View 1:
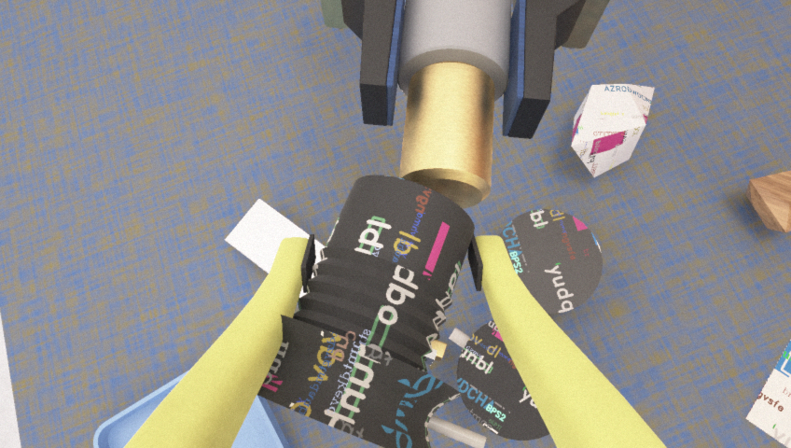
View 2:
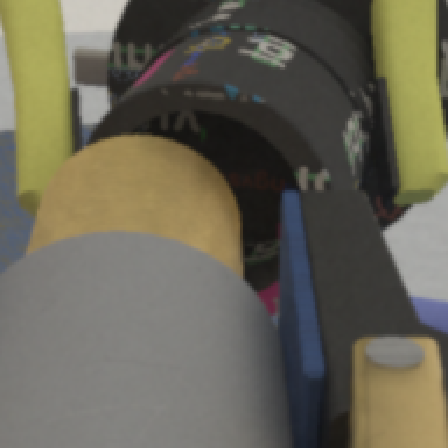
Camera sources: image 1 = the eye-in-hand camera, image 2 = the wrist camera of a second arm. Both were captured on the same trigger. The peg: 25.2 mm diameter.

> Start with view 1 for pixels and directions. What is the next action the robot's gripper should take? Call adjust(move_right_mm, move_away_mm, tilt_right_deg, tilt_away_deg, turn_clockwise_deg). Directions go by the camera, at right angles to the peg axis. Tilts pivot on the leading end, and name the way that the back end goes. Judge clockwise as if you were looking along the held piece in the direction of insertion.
adjust(7.9, -0.1, 15, 1, 0)
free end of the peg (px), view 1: (443, 195)
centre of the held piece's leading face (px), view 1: (413, 209)
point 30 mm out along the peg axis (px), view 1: (435, 304)
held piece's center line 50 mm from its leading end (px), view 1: (340, 389)
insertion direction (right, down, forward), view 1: [0.10, -0.94, 0.34]
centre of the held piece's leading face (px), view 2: (202, 210)
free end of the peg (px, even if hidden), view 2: (139, 222)
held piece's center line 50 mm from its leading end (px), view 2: (285, 83)
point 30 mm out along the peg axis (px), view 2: (149, 135)
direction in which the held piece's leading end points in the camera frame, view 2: [-0.26, 0.47, -0.84]
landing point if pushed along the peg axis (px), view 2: (202, 225)
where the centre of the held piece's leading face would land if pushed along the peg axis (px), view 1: (414, 193)
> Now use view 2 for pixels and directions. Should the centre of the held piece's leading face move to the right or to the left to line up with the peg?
left
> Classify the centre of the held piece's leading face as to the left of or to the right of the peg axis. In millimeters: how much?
right, 7.9 mm
